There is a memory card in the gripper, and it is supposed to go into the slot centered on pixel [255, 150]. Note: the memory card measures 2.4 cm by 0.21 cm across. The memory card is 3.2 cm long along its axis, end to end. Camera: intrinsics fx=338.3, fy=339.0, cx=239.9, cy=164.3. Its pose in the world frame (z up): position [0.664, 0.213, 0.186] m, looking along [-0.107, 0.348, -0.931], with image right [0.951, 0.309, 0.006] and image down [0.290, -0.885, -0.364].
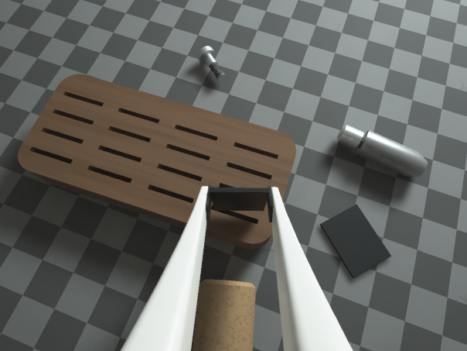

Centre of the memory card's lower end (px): [239, 208]
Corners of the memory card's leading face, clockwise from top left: [214, 206], [263, 206], [263, 211], [214, 210]
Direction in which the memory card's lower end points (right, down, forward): [-0.01, 0.35, 0.94]
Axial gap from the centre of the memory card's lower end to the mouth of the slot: 3.3 mm
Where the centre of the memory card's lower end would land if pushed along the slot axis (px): [239, 210]

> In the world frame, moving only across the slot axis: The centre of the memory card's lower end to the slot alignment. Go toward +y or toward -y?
+y

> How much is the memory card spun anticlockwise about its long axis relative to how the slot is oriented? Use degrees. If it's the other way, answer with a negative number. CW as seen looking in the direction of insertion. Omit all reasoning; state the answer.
17

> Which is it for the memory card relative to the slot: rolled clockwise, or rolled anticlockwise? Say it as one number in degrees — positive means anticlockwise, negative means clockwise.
17

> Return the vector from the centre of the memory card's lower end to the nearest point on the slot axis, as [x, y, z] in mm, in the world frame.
[-1.6, 33.6, 0.0]

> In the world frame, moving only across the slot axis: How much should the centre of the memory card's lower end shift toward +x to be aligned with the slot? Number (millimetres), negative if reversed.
-1.6

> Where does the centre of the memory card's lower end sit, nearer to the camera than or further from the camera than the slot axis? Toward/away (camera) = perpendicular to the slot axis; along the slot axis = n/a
Nearer

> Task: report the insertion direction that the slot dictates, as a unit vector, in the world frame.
[0.00, 0.00, -1.00]
